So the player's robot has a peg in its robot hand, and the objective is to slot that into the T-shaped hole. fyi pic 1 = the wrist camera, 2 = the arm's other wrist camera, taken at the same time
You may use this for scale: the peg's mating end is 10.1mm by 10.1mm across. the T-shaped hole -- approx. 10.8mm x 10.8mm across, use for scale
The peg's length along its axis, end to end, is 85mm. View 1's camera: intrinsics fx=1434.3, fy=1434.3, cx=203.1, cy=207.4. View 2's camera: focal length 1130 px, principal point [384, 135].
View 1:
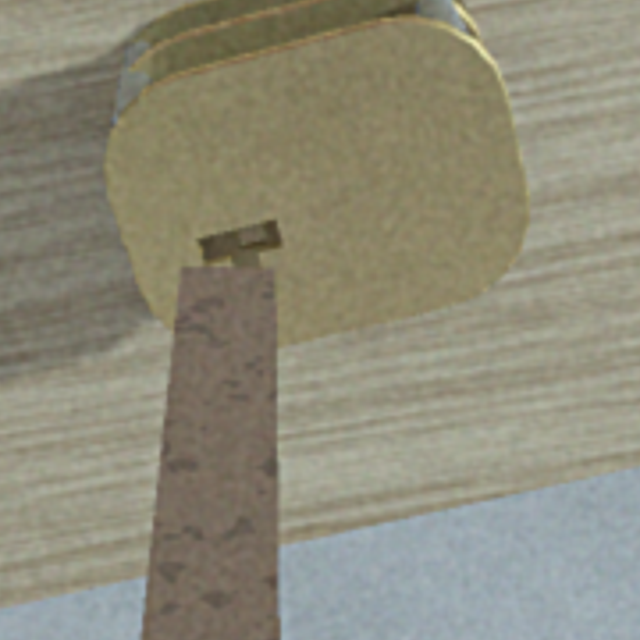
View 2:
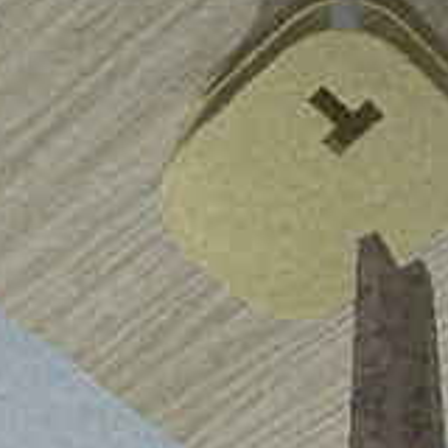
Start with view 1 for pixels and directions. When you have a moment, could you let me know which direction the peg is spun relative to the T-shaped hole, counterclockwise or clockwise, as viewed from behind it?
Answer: Clockwise
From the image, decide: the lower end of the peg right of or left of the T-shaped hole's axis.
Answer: left
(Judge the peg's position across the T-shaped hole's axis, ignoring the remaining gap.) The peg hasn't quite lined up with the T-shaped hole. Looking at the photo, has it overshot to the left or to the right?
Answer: It has overshot to the left.
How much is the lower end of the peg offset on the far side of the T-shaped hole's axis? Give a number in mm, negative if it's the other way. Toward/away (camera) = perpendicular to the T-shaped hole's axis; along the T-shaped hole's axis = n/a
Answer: -11
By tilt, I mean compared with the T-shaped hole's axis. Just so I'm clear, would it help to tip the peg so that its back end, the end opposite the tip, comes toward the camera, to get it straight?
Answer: Yes
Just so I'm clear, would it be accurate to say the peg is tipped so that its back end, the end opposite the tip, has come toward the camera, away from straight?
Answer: No
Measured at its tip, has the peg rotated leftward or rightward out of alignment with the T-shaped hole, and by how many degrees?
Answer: Rightward, 2°
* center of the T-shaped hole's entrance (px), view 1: [246, 264]
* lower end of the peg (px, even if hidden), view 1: [227, 305]
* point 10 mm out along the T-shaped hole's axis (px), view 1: [247, 301]
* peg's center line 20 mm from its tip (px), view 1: [222, 413]
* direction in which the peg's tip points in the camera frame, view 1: [0.04, -0.46, 0.89]
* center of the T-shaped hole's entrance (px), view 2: [338, 115]
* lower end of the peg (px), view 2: [383, 261]
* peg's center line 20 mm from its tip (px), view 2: [384, 340]
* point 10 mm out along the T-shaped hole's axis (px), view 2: [336, 142]
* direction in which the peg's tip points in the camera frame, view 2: [0.00, -0.39, 0.92]
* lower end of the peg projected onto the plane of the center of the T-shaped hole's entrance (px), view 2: [384, 162]
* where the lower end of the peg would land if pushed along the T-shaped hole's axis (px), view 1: [226, 188]
